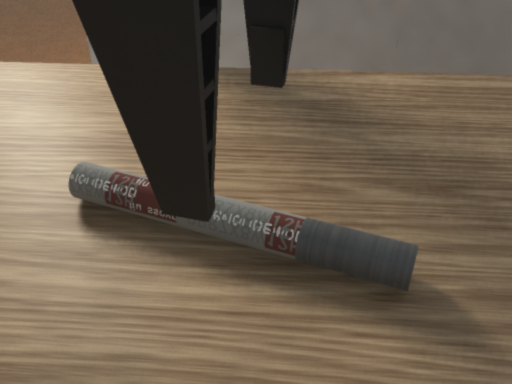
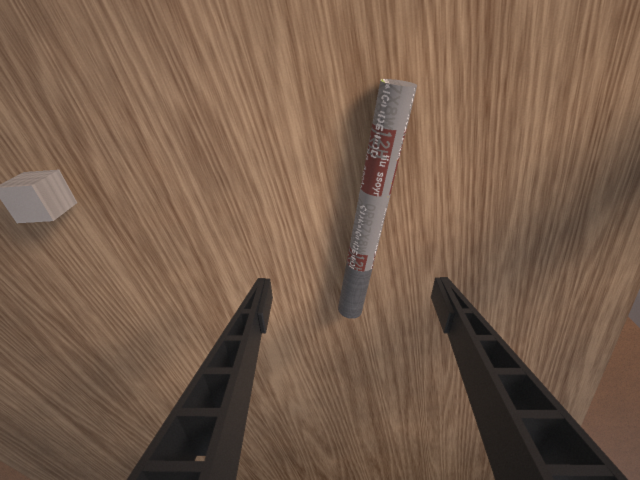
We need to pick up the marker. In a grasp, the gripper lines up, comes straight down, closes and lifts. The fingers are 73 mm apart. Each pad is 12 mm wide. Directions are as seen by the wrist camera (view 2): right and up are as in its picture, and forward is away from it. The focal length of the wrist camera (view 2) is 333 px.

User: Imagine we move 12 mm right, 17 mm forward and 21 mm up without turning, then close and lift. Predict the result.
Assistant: The fingers miss it, and close on air.

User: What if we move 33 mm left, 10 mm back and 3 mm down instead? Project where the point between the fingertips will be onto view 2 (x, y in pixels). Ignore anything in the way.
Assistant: [275, 297]

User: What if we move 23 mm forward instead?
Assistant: [347, 281]

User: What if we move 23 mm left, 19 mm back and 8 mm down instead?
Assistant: [297, 314]

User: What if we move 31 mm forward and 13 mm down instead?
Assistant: [346, 302]

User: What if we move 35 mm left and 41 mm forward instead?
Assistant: [284, 277]

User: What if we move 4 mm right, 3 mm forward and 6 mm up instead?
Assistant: [359, 272]

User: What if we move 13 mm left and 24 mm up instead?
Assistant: [323, 235]
